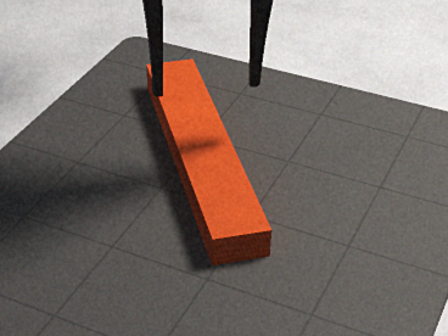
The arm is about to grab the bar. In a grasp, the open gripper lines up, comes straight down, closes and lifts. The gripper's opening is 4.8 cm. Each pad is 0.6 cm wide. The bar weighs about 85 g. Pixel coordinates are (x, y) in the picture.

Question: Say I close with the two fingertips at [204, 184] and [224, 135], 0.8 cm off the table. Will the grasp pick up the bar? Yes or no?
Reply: No
